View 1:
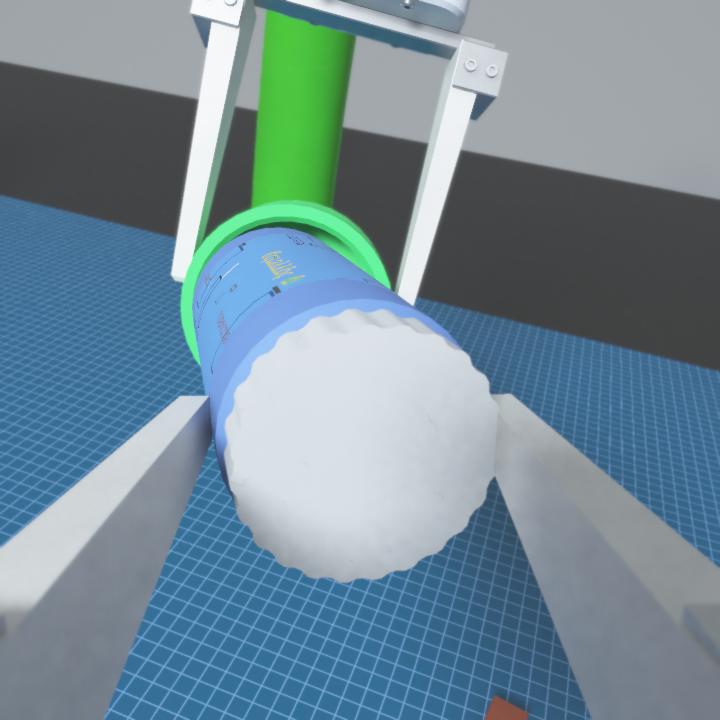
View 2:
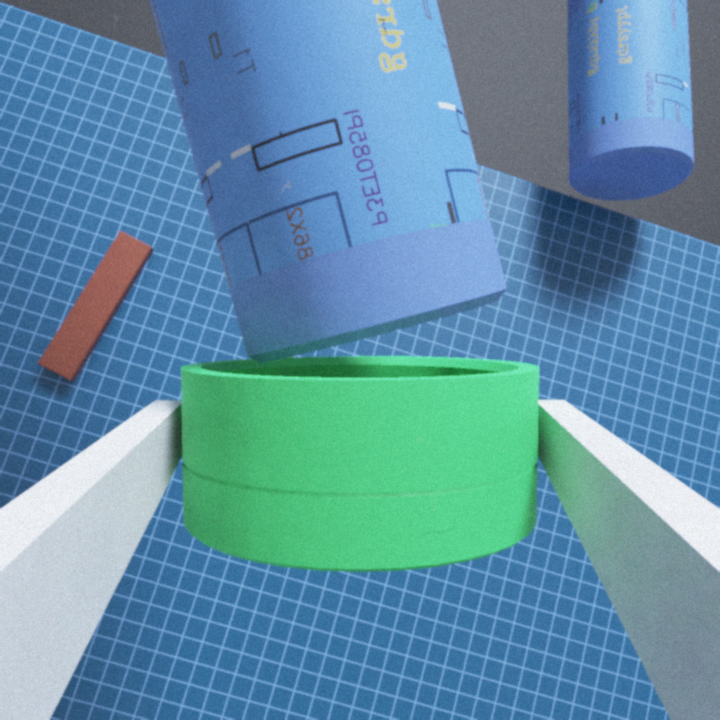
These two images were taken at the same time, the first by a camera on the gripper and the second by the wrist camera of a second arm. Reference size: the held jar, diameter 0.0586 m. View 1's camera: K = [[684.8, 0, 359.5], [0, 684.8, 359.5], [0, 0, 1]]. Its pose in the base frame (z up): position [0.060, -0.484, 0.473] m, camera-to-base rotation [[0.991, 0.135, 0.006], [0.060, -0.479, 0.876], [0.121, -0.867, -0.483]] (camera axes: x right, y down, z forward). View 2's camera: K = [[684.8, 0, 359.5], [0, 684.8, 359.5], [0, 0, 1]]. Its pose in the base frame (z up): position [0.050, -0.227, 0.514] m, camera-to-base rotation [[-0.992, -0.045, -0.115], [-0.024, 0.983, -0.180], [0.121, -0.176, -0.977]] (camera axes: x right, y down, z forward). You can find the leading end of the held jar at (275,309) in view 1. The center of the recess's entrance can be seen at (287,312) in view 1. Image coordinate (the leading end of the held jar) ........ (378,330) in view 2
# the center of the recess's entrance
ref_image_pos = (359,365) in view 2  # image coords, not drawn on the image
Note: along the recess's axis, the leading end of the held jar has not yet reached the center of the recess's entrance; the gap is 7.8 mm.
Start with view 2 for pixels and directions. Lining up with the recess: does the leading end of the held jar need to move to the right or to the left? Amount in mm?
left, 4 mm
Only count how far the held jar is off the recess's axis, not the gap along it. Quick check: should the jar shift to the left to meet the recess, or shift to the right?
It should shift to the left.
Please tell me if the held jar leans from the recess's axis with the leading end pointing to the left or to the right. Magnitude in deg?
right, 15 degrees
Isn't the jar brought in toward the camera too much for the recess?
Yes
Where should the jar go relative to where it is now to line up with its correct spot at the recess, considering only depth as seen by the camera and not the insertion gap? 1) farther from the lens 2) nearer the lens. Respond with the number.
1
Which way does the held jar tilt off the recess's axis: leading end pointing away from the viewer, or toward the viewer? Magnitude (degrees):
away, 1 degree
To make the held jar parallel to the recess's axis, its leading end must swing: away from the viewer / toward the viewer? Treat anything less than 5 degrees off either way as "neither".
neither
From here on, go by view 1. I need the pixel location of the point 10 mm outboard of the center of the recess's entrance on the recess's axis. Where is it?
(285,318)
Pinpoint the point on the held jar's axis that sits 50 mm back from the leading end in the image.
(302,350)
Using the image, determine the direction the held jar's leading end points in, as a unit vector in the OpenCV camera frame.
[-0.27, -0.31, 0.91]
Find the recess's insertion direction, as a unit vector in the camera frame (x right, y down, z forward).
[-0.02, -0.27, 0.96]
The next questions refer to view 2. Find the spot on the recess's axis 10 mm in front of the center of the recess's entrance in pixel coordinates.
(359,320)
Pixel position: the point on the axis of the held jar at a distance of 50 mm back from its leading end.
(320,108)
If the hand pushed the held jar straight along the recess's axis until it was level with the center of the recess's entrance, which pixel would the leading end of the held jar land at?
(378,365)
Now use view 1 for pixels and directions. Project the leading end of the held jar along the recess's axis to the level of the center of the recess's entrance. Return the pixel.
(277,304)
